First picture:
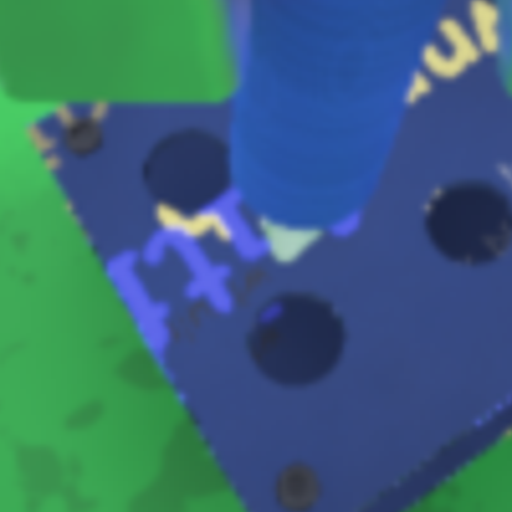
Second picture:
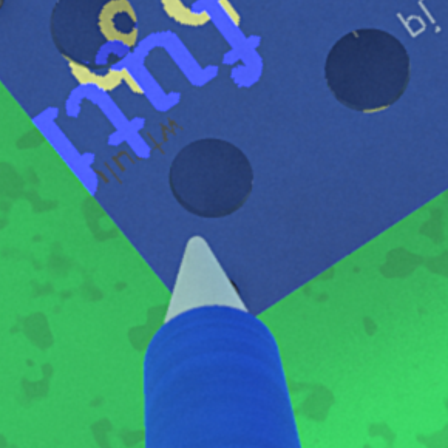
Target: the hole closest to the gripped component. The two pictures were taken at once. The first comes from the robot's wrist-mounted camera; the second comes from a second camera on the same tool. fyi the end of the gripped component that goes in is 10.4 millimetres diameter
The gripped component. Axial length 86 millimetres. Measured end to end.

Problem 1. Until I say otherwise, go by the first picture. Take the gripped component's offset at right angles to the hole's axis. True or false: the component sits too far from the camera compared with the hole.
True
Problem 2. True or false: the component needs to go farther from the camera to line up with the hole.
False
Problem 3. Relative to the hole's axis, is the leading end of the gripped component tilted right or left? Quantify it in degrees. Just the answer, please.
Left, 6°
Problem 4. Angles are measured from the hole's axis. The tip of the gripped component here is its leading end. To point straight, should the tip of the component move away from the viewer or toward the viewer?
toward
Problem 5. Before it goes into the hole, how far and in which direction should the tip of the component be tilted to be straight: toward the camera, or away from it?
4° toward the camera
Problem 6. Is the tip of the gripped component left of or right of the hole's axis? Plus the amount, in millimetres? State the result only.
0 mm
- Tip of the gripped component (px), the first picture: (284,251)
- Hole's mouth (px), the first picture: (296,337)
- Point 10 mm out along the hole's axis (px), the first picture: (292,312)
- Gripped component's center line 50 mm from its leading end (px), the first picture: (333,33)
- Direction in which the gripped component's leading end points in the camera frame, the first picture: [-0.15, 0.49, 0.86]
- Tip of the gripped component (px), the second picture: (196,245)
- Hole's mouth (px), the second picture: (211,178)
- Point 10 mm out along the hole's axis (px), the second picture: (206,204)
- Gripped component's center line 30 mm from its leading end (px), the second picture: (214,385)
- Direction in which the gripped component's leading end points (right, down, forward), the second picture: [-0.12, -0.30, 0.95]
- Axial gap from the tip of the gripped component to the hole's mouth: 26 mm
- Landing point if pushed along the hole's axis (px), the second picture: (210,169)
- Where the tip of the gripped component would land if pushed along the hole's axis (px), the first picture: (297,327)
